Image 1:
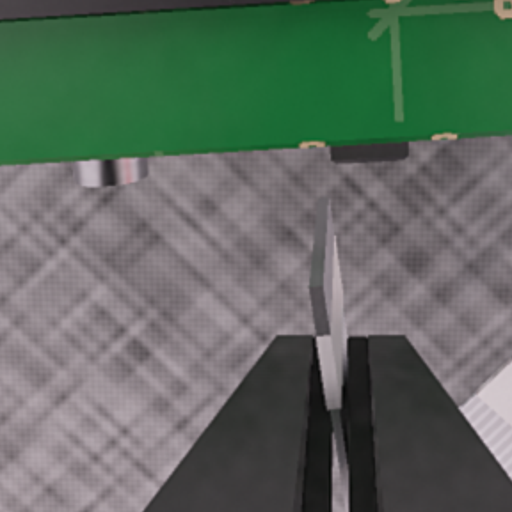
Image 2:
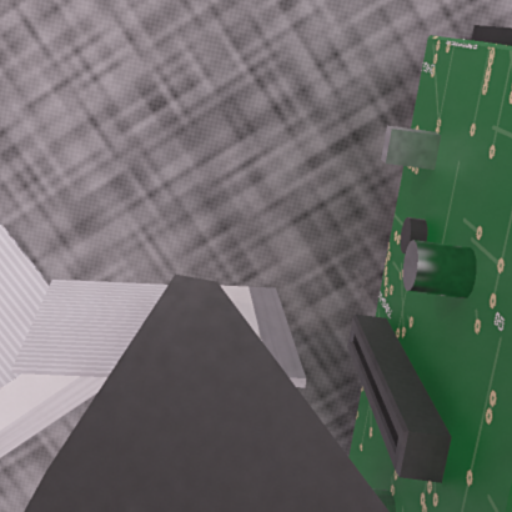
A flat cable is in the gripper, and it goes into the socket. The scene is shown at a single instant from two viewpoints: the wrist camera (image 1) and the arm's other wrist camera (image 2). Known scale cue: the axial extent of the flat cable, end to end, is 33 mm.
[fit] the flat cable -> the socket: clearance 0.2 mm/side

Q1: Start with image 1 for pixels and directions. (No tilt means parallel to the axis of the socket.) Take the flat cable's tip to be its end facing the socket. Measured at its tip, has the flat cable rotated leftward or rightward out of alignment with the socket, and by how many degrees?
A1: Leftward, 4°
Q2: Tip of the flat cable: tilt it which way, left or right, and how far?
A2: 4° to the right
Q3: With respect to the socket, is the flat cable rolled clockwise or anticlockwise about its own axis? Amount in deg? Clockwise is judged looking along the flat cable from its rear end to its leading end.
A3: 0 deg
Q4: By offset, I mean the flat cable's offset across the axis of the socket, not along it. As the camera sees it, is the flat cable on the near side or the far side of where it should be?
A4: the far side
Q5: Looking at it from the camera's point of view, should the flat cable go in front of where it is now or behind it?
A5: front
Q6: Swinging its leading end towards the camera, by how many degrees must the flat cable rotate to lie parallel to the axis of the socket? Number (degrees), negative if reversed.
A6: 3
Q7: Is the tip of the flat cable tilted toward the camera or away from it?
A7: away
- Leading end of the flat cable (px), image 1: x=320, y=235
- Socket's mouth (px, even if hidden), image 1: x=365, y=115
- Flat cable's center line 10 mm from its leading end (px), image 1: x=336, y=342
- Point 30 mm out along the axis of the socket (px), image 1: x=384, y=439
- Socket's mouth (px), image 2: x=370, y=382
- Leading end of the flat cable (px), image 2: x=288, y=331
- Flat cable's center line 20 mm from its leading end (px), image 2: x=133, y=324
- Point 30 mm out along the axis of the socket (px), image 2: x=137, y=351
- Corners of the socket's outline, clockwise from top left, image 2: x=352, y=331, x=397, y=437, x=395, y=450, x=350, y=341
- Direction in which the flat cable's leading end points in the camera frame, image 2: [1.00, 0.05, 0.02]
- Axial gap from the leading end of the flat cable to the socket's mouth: 11.1 mm
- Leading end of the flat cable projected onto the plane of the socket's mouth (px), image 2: x=373, y=342
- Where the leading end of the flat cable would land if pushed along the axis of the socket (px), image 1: x=311, y=113
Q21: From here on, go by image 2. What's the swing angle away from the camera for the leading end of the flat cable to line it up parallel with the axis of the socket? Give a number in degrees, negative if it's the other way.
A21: 0
